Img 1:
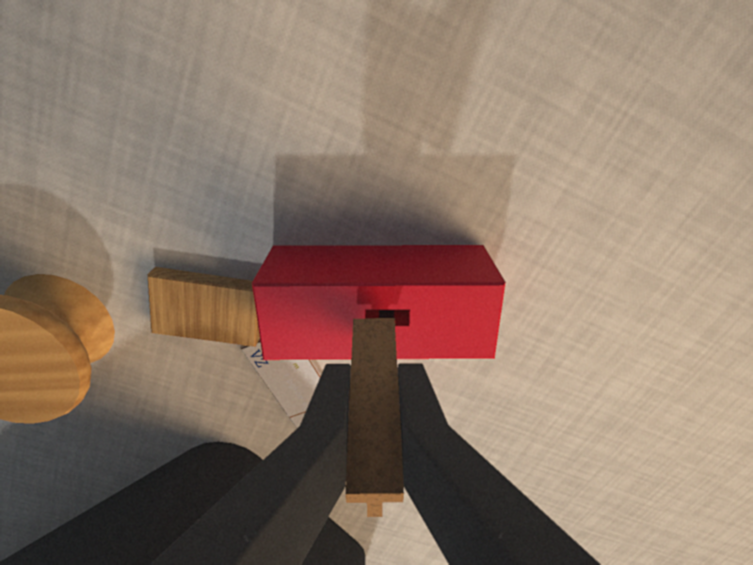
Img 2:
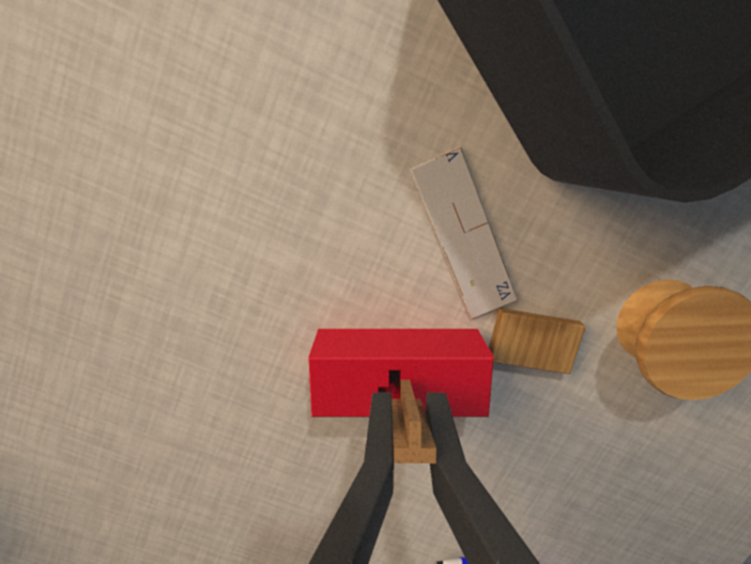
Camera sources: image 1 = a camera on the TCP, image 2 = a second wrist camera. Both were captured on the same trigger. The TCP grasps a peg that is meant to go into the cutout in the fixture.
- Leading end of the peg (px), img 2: (405, 394)
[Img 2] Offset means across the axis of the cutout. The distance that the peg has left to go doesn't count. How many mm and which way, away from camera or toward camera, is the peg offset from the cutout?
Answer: 1.9 mm away from the camera.
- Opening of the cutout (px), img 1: (387, 328)
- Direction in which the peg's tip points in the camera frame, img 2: [0.00, -0.02, 1.00]
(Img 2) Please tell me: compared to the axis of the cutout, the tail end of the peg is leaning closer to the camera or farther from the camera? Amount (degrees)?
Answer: Closer, 15°
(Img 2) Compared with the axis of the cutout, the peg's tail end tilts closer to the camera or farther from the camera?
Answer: Closer
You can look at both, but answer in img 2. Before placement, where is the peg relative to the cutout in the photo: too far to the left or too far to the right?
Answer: It's too far to the right.
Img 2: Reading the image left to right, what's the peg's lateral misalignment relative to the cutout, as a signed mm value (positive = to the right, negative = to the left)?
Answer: +3.7 mm
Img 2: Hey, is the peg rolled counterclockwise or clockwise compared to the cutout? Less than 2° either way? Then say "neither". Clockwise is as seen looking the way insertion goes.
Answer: neither
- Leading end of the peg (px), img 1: (374, 332)
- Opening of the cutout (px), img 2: (394, 385)
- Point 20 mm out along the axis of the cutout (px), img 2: (396, 414)
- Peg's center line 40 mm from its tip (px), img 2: (413, 433)
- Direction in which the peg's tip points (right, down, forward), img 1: [-0.01, -0.66, 0.75]
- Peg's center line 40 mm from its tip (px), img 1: (374, 473)
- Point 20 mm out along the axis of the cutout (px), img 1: (389, 371)
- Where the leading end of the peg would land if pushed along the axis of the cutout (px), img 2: (404, 388)
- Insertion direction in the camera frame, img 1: [-0.01, -0.44, 0.90]
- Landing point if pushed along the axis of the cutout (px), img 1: (374, 324)
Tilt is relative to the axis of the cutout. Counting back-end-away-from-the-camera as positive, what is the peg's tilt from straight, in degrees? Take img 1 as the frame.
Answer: 15 degrees
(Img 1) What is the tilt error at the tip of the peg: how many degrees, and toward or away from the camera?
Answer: 15° toward the camera
